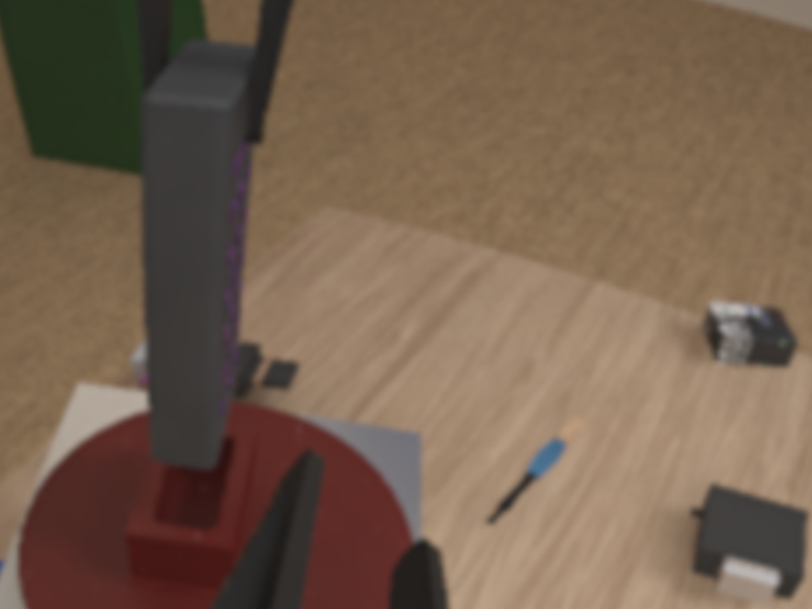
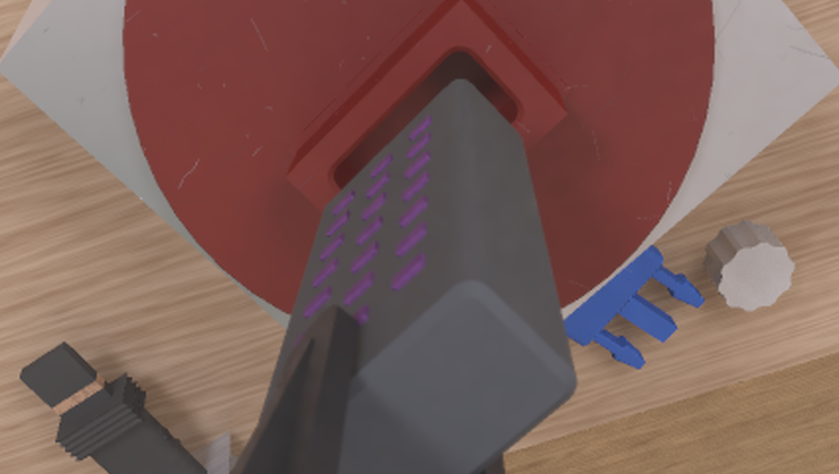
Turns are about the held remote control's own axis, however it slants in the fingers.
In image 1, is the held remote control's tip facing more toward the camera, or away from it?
away

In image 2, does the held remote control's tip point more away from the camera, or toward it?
away

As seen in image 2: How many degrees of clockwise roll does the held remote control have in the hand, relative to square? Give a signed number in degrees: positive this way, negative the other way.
+5
